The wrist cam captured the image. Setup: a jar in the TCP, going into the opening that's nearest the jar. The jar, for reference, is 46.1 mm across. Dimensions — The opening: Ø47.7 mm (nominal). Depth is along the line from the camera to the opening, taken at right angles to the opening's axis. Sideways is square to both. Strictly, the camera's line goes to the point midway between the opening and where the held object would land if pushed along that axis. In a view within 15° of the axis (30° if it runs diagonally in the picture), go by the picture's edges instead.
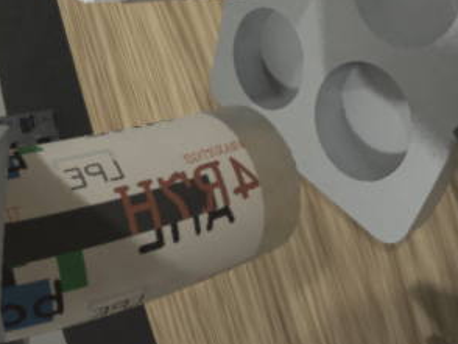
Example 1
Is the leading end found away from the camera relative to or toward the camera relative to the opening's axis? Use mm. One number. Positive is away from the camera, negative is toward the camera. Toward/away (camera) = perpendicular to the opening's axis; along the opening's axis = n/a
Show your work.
Leading end at (251, 177), opening at (359, 122)
Gap along the axis ≈ 60.2 mm
Pushed straight in, it lands at (366, 131)
Its miss has a component of 3.6 px toward the camera
Scale that way ≈ 2.03 px/mm
Offset = 3.6 / 2.03 = 1.8 mm
Final answer: -1.8
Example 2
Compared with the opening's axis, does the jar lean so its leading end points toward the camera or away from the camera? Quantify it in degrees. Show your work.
Leading end at (251, 177)
50 mm back along its center line: (96, 225)
If it were straight, that would be at (98, 225)
The difference has a component of 1.6 px away from the camera
At about 1.28 px/mm, that's 1.6 / 1.28 = 1.2 mm
Its tail end leans asin(1.2 / 50) = 1° that way, so its leading end points toward the camera
Final answer: toward, 1°
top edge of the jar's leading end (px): (230, 113)
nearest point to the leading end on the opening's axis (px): (243, 165)
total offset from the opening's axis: 4.7 mm
